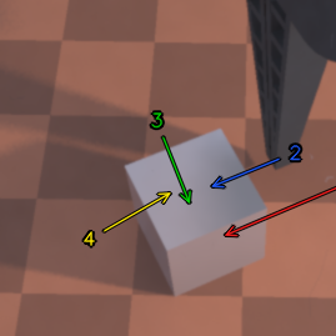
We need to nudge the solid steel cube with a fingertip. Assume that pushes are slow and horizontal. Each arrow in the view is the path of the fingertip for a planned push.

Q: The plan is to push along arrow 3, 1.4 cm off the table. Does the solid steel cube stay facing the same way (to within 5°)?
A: Yes.
